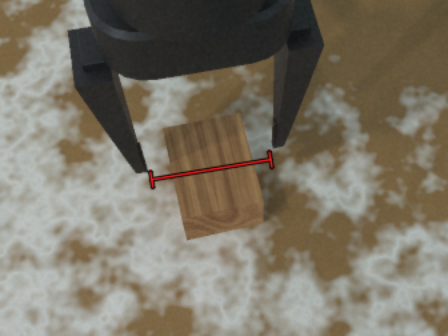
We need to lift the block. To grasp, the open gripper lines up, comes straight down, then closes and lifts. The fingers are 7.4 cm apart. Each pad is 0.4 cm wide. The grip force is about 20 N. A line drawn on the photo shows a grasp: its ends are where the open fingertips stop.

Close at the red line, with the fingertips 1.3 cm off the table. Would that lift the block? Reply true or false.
true
